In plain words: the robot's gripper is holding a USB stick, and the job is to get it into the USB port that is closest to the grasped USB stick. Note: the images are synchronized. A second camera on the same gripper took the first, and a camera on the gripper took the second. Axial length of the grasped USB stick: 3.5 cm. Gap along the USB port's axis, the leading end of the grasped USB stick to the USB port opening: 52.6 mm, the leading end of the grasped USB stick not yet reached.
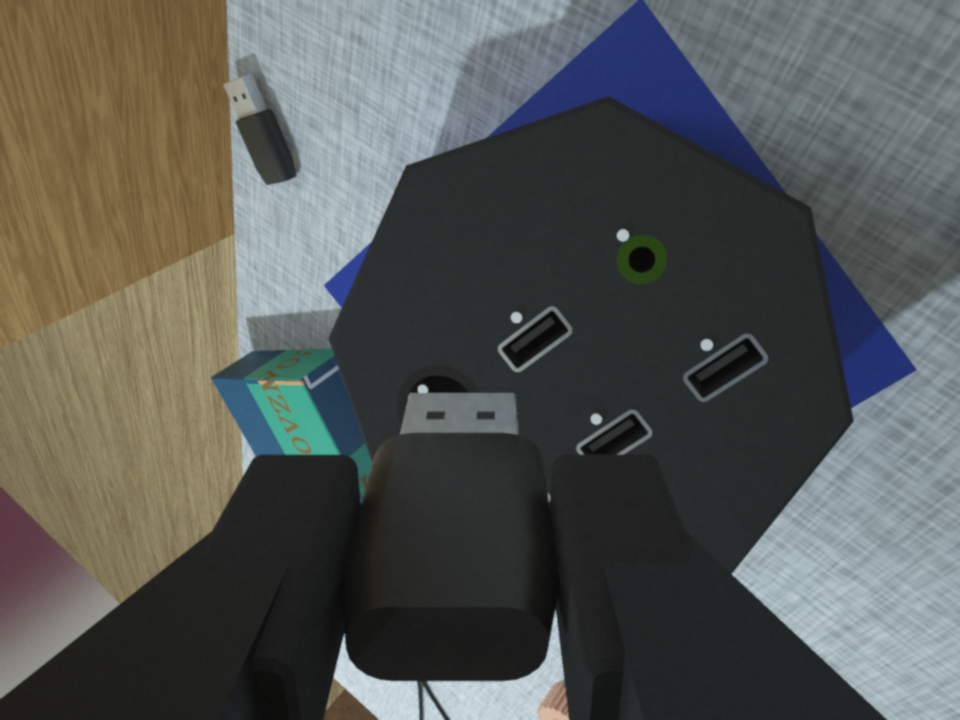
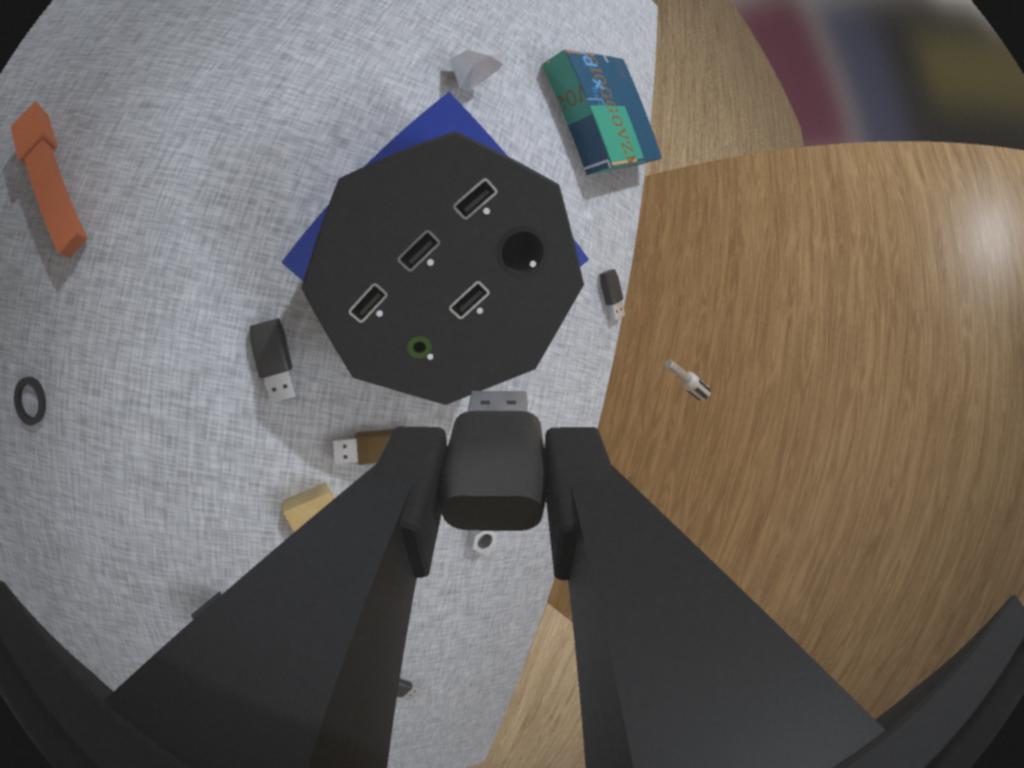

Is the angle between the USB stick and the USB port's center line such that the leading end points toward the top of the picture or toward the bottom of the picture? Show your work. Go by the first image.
Leading end at (462, 409)
30 mm back along its center line: (450, 593)
If it were straight, that would be at (354, 539)
The difference has a component of 49.9 px toward the bottom of the picture
At about 11.75 px/mm, that's 49.9 / 11.75 = 4.2 mm
Its tail end leans asin(4.2 / 30) = 8° that way, so its leading end points toward the top of the picture
Final answer: Up
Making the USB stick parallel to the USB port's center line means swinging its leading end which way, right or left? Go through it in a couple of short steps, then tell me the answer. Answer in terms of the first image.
Leading end at (462, 409)
30 mm back along its center line: (450, 593)
If it were straight, that would be at (354, 539)
The difference has a component of 89.5 px right
At about 12.68 px/mm, that's 89.5 / 12.68 = 7.1 mm
Its tail end leans asin(7.1 / 30) = 14° that way, so its leading end points left
Final answer: Right
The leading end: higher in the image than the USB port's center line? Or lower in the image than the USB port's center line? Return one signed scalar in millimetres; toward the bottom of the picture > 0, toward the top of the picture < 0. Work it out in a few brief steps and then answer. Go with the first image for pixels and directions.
Leading end at (462, 409), USB port at (534, 339)
Gap along the axis ≈ 52.6 mm
Pushed straight in, it lands at (540, 316)
Its miss has a component of 24.1 px toward the top of the picture
Scale that way ≈ 5.33 px/mm
Offset = 24.1 / 5.33 = 4.5 mm
Final answer: -4.5
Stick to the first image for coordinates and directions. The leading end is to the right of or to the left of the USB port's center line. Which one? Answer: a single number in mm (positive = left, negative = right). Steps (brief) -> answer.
Leading end at (462, 409), USB port at (534, 339)
Gap along the axis ≈ 52.6 mm
Pushed straight in, it lands at (540, 316)
Its miss has a component of 5.5 px right
Scale that way ≈ 5.4 px/mm
Offset = 5.5 / 5.4 = 1.0 mm
Final answer: -1.0
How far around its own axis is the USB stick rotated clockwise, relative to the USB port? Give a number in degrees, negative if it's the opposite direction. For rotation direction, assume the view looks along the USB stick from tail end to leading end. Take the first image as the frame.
41
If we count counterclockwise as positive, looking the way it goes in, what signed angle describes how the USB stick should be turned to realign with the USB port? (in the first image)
41°
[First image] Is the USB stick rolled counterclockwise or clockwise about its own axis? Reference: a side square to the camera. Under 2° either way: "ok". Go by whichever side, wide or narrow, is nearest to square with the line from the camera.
Counterclockwise
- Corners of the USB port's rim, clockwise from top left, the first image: (500, 348), (552, 309), (569, 330), (517, 369)
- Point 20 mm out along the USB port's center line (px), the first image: (512, 369)
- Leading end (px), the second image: (499, 399)
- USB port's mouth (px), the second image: (469, 300)
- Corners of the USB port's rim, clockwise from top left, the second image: (450, 307), (478, 282), (487, 292), (460, 317)
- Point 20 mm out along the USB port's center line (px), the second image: (478, 322)
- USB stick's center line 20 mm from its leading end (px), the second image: (495, 452)
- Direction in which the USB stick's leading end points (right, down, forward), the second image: [0.00, -0.41, 0.91]
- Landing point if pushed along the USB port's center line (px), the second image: (466, 313)
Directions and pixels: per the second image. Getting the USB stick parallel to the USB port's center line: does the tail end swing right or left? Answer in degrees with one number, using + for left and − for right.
-11
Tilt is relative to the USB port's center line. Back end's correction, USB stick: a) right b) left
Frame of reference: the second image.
a
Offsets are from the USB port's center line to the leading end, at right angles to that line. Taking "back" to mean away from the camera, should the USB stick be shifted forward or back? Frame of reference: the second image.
forward
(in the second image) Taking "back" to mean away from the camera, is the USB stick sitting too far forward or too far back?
too far back
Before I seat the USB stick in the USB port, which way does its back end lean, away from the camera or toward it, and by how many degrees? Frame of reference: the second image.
Toward the camera, by 12 degrees.
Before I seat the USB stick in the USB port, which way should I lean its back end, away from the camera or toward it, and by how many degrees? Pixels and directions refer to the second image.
Away from the camera, by 12 degrees.
